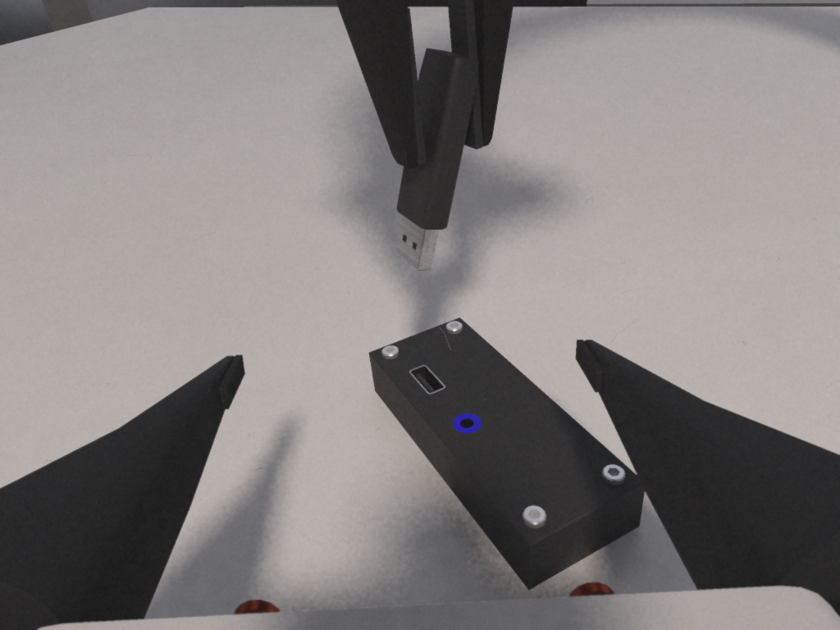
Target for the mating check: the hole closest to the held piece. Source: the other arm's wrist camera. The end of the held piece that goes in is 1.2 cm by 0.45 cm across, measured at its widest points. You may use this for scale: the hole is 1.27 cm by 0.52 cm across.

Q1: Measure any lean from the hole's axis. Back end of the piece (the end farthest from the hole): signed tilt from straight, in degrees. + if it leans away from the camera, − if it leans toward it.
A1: 7°
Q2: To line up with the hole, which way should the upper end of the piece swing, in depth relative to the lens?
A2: Toward the lens
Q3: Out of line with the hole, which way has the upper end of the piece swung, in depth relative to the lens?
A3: Away from the lens
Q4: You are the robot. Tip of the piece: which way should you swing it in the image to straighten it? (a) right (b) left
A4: a
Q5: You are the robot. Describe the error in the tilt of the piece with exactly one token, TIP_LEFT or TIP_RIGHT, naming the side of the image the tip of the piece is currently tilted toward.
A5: TIP_LEFT
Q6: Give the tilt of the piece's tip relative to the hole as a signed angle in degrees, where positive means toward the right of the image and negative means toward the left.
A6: -16°
